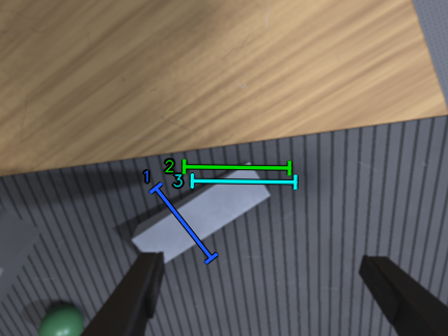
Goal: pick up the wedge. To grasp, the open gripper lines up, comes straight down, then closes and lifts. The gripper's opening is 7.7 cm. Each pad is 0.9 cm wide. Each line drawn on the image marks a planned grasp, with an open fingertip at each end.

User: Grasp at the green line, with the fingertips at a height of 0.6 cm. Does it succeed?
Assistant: No.
